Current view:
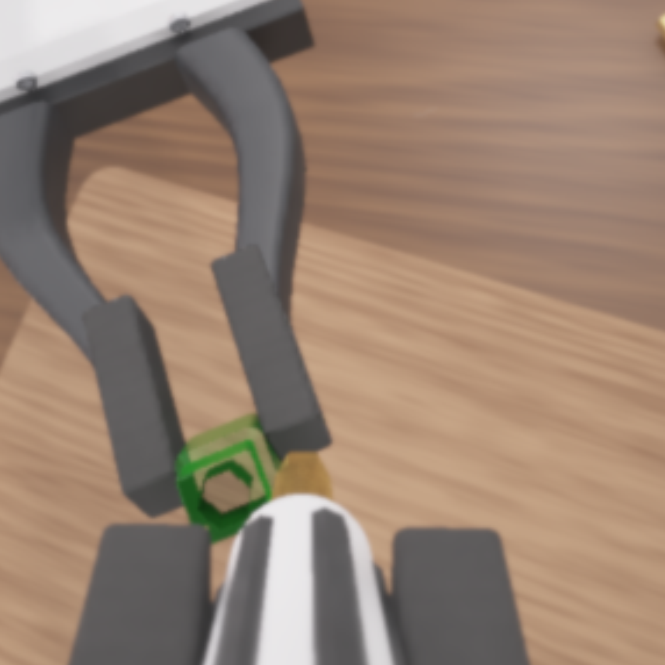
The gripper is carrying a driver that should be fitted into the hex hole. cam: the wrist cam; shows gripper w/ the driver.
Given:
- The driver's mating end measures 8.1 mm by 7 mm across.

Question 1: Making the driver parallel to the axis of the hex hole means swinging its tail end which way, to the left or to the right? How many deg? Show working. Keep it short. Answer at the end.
Leading end at (302, 476)
50 mm back along its center line: (301, 583)
If it were straight, that would be at (301, 583)
The difference has a component of 0.0 px to the left
At about 10.1 px/mm, that's 0.0 / 10.1 = 0.0 mm
Its tail end leans asin(0.0 / 50) = 0° that way
=> 0 degrees

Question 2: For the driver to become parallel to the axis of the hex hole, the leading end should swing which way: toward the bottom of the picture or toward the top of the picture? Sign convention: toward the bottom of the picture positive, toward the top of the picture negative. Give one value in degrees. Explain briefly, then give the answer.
Leading end at (302, 476)
50 mm back along its center line: (301, 583)
If it were straight, that would be at (301, 583)
The difference has a component of 0.0 px toward the bottom of the picture
At about 10.67 px/mm, that's 0.0 / 10.67 = 0.0 mm
Its tail end leans asin(0.0 / 50) = 0° that way
=> 0

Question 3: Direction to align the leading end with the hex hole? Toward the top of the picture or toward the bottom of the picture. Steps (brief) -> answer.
Leading end at (302, 476), hex hole at (224, 500)
Gap along the axis ≈ 8.3 mm
Pushed straight in, it lands at (302, 464)
Its miss has a component of 35.4 px toward the top of the picture
Scale that way ≈ 6.92 px/mm
Offset = 35.4 / 6.92 = 5.1 mm
=> down

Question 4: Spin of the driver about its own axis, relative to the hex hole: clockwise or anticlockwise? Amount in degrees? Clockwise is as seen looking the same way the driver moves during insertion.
clockwise, 22 degrees

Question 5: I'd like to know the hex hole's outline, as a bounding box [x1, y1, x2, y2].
[198, 472, 250, 528]

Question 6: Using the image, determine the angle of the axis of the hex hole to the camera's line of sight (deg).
13 degrees

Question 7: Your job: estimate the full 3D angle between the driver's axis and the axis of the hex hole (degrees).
0 degrees
